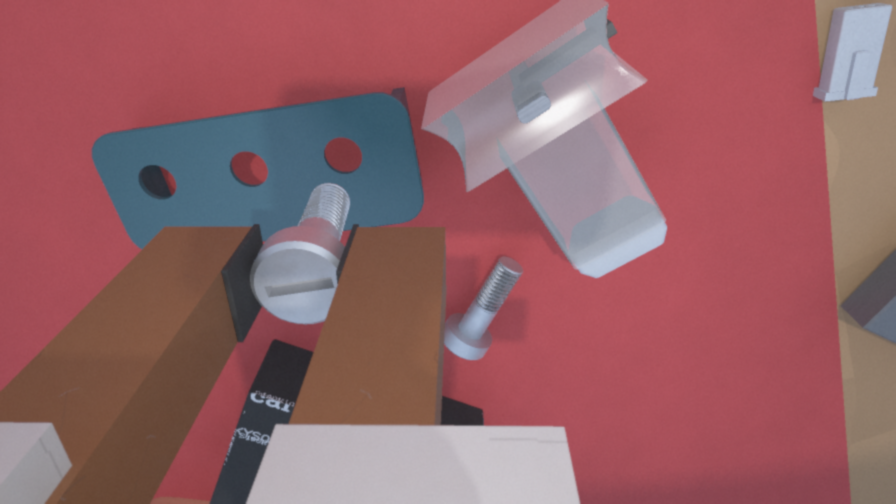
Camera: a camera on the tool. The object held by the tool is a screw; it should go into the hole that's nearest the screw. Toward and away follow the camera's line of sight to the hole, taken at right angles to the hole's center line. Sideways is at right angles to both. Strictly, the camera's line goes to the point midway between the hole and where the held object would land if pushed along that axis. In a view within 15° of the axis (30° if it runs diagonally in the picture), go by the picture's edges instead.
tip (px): (330, 200)
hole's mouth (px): (343, 156)
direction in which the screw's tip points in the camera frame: [-0.03, -0.50, 0.86]
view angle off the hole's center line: 23 degrees
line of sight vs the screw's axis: 27 degrees
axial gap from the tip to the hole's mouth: 25 mm
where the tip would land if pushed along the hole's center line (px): (351, 157)
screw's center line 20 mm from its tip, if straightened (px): (307, 248)
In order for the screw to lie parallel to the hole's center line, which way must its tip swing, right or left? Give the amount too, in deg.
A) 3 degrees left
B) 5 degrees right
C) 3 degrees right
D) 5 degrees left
C
